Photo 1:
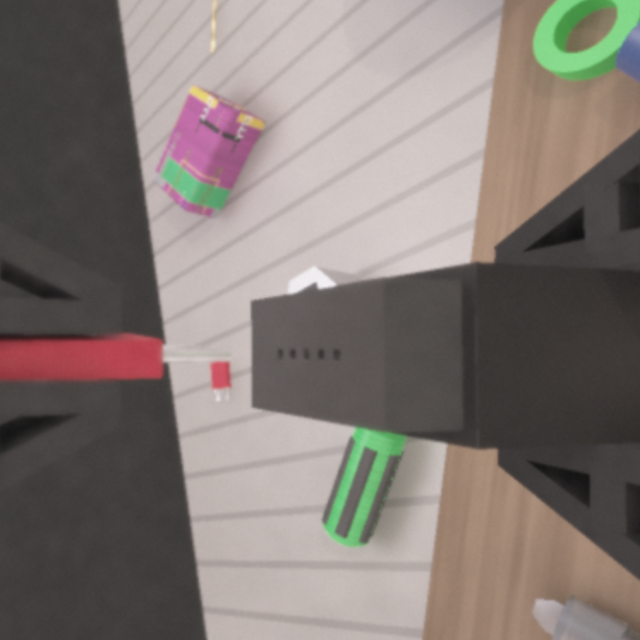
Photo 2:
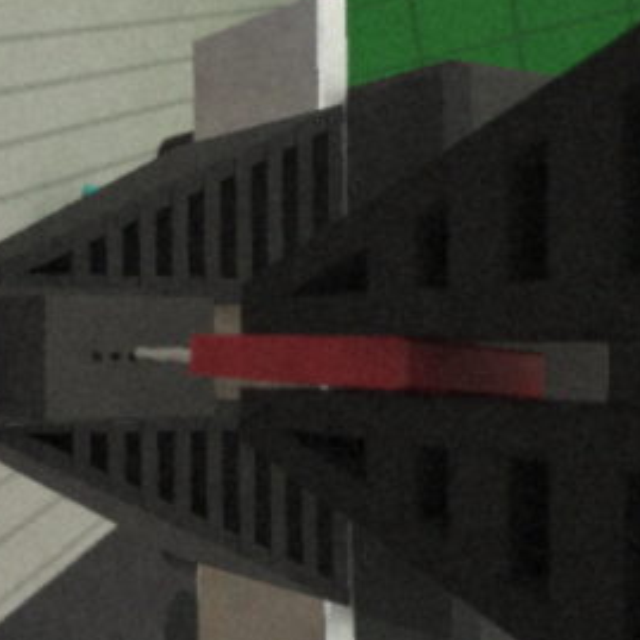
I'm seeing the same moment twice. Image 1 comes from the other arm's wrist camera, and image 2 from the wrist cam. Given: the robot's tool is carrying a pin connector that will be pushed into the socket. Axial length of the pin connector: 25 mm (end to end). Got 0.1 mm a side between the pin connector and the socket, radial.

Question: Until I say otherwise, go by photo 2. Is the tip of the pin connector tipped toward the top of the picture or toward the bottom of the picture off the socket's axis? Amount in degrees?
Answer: 1° up

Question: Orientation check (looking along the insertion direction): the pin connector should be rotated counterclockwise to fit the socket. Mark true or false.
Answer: True

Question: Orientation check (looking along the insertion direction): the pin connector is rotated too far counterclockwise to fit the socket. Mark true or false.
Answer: False
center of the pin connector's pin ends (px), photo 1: (209, 352)
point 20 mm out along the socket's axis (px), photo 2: (317, 360)
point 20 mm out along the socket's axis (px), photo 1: (124, 353)
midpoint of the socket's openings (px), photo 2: (133, 356)
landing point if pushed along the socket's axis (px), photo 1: (286, 352)
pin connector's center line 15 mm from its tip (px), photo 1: (72, 354)

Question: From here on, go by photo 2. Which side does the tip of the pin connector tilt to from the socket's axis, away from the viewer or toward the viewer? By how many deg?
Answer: 2° away

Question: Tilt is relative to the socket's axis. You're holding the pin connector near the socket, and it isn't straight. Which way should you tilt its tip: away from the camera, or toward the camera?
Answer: toward
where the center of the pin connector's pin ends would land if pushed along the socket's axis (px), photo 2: (107, 355)

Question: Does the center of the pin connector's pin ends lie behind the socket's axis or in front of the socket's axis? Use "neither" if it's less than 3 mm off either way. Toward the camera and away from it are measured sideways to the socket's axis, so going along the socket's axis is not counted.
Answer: in front

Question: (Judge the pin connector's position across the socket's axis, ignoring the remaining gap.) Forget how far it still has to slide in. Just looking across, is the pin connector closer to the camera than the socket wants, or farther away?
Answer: closer
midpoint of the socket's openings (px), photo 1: (305, 354)
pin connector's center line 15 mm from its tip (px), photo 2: (335, 363)
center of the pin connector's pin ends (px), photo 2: (181, 356)
